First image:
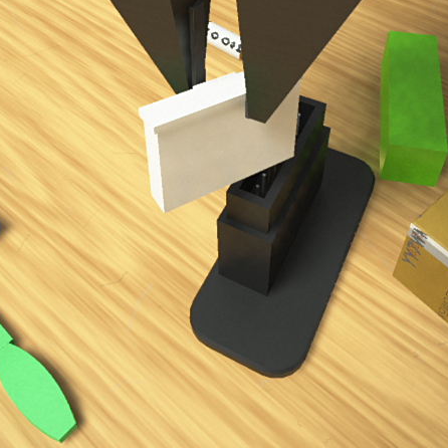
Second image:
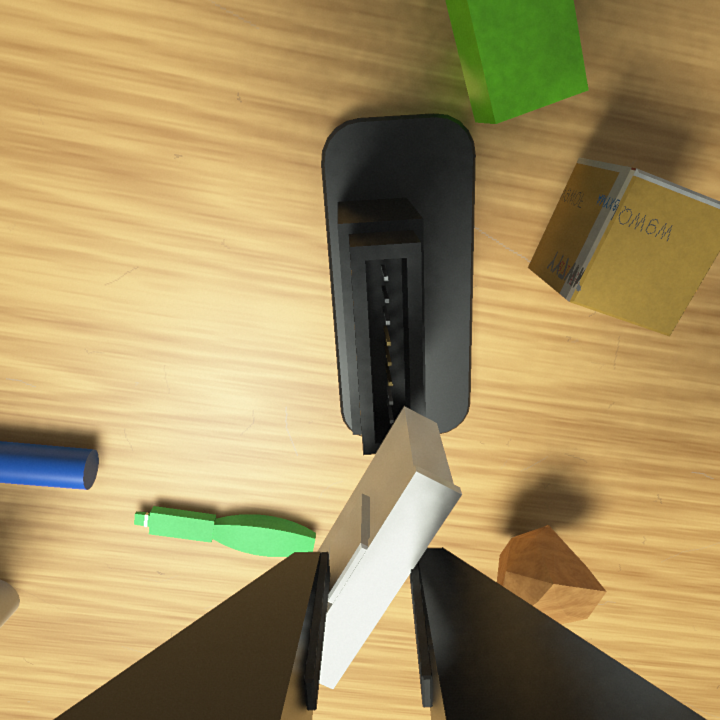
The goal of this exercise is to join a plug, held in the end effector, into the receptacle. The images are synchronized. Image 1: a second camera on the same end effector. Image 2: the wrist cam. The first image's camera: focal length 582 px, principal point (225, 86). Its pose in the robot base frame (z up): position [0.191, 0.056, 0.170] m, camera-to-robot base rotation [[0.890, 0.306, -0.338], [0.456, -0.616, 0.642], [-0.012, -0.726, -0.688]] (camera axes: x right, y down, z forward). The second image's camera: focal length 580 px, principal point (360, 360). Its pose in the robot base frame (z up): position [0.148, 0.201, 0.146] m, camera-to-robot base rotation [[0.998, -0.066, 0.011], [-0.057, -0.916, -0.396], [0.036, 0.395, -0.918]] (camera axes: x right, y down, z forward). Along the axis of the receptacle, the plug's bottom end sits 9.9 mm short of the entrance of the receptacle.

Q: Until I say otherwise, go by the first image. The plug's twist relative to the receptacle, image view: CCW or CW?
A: CW
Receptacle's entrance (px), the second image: (389, 357)
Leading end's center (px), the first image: (225, 175)
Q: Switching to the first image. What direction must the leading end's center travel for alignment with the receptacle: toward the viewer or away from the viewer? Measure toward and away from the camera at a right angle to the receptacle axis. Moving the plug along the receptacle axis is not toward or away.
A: Away
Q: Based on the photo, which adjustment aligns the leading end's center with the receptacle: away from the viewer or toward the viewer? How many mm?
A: Away, 19 mm
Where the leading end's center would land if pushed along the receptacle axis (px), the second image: (369, 464)
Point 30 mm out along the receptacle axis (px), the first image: (286, 64)
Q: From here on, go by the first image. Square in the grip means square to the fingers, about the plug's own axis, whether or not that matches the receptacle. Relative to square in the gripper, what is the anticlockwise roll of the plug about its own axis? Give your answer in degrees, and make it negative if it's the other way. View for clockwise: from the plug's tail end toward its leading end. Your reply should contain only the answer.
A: -31
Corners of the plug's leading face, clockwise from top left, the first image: (151, 195), (278, 142), (293, 157), (164, 214)
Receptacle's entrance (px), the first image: (279, 144)
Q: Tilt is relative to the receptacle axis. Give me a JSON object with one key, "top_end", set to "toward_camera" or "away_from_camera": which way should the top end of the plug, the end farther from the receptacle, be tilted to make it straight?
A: {"top_end": "toward_camera"}
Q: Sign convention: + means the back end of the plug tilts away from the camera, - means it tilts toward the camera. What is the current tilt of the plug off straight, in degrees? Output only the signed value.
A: +7
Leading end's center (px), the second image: (371, 493)
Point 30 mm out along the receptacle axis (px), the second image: (407, 440)
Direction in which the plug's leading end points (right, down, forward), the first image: [0.00, 0.81, 0.59]
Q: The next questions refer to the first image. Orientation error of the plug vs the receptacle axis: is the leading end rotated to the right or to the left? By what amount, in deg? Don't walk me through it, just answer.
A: 0 degrees
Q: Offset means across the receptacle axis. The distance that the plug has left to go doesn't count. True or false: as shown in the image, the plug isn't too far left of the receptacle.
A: False
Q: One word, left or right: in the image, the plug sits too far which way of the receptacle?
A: left
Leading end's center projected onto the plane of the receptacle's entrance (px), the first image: (225, 199)
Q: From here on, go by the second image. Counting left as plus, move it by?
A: -7 mm
